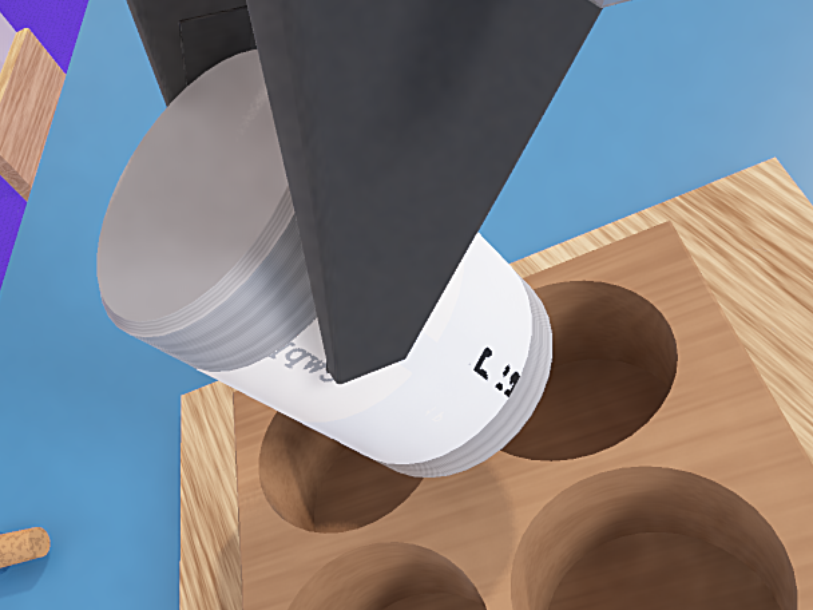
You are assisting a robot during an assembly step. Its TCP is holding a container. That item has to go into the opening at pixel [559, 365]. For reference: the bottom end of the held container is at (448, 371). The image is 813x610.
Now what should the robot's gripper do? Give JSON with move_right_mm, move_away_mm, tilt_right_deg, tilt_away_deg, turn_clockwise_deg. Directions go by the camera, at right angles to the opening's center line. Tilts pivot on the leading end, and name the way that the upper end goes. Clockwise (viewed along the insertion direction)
{"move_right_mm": 26.4, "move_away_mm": 5.9, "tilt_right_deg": 15, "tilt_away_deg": 4, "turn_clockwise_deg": 0}
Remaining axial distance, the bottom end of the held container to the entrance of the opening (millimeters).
24.2 mm
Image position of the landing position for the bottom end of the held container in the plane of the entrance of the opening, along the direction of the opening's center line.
(474, 420)
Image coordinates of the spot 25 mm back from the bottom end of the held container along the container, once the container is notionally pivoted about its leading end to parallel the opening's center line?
(415, 311)
